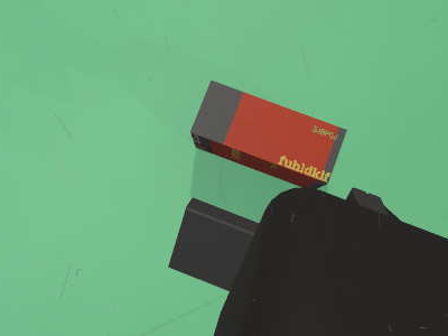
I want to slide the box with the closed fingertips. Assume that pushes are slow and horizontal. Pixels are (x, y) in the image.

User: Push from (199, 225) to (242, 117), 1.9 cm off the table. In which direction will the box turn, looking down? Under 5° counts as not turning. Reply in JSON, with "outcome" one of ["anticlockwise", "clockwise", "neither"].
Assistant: {"outcome": "clockwise"}
